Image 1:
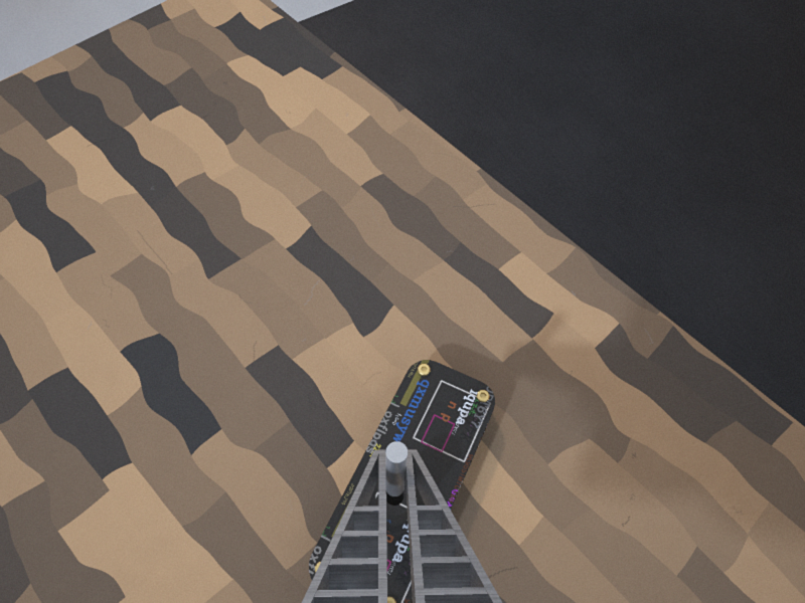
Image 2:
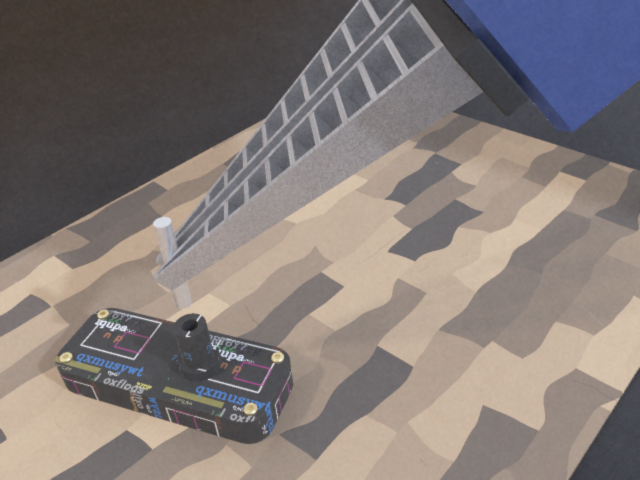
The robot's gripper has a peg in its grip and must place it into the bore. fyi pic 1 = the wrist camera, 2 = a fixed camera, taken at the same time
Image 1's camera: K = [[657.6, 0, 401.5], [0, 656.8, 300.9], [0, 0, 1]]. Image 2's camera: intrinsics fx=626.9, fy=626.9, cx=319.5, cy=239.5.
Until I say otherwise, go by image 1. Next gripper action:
It's lined up and straight, so push it straight in.
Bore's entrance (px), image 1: (394, 495)
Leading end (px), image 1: (394, 487)
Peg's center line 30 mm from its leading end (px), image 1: (396, 457)
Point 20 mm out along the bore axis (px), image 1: (395, 478)
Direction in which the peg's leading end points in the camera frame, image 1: [-0.02, 0.50, 0.87]
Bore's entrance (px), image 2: (189, 324)
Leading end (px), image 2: (184, 303)
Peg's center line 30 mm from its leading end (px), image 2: (165, 233)
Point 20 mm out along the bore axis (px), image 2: (178, 282)
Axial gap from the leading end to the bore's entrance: 10.6 mm
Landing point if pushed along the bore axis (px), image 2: (189, 325)
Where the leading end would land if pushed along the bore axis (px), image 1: (394, 495)
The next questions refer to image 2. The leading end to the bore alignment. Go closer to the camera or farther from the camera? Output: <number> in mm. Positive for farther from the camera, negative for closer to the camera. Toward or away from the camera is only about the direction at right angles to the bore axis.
0.0
